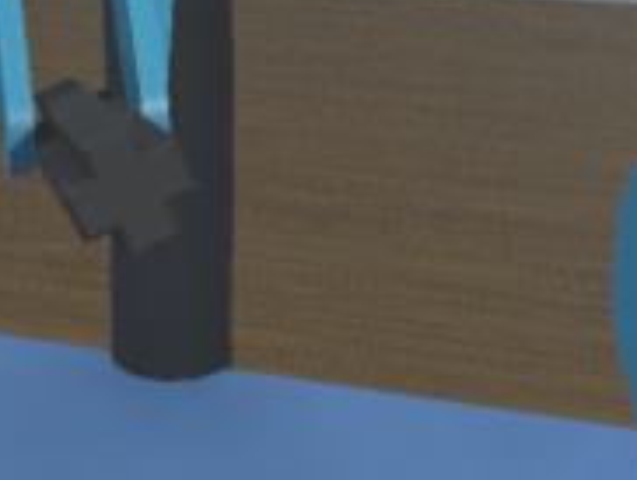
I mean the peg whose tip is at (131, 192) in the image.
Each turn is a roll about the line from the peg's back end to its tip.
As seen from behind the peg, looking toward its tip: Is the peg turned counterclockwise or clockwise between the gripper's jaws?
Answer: clockwise
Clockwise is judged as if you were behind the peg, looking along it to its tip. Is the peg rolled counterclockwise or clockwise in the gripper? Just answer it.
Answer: clockwise
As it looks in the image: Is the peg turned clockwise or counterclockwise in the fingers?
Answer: counterclockwise
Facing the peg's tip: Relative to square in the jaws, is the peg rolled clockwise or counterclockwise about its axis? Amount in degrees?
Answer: counterclockwise, 21 deg
